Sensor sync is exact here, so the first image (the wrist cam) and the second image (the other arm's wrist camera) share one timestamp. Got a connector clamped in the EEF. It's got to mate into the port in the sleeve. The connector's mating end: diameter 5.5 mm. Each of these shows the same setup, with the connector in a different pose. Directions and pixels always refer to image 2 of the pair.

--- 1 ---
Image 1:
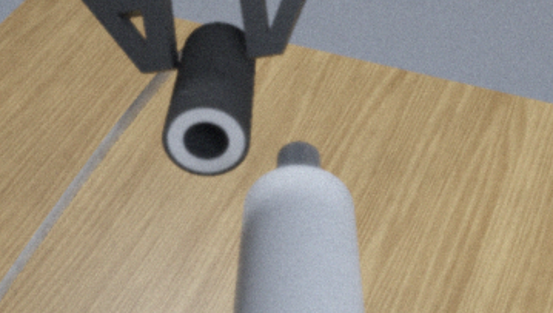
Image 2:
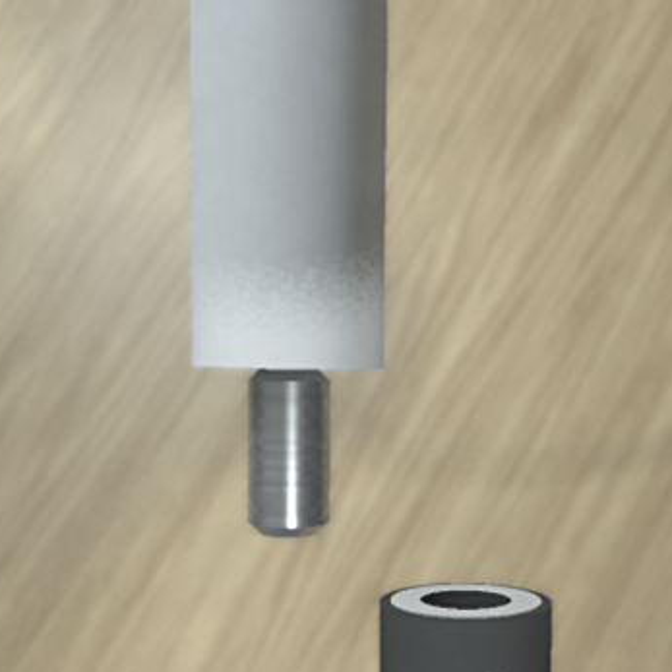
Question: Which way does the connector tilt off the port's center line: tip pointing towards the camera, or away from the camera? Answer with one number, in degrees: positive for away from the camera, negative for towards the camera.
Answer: 1

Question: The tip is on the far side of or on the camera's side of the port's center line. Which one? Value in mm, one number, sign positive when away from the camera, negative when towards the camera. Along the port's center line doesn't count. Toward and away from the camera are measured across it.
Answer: 2.3

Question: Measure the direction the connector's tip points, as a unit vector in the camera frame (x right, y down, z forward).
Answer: [-0.02, 0.99, 0.10]

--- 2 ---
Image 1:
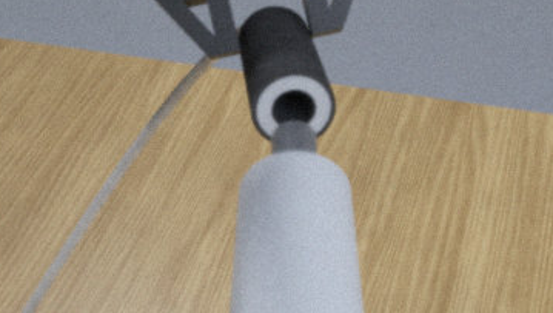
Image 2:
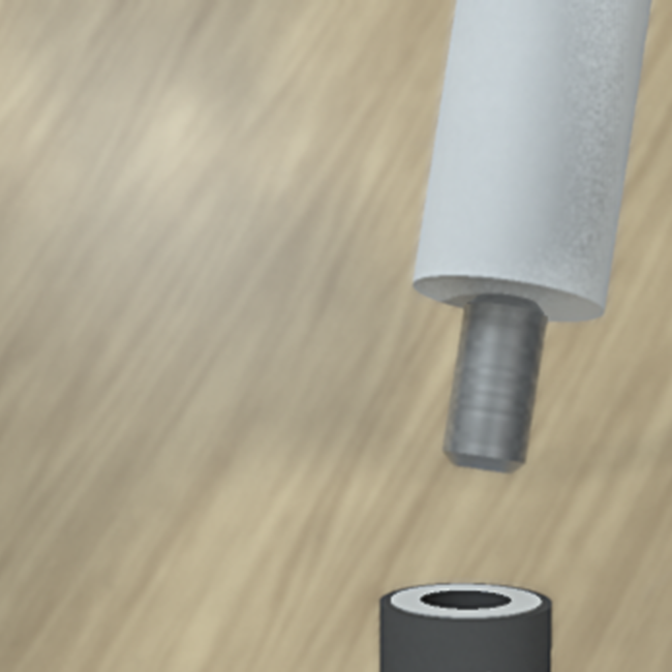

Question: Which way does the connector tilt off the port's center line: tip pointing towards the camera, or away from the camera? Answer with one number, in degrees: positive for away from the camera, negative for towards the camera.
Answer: -6

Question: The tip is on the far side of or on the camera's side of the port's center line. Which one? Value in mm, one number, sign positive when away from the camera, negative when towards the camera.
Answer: -1.4

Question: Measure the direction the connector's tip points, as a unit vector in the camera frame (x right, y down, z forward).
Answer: [-0.15, 0.99, -0.02]
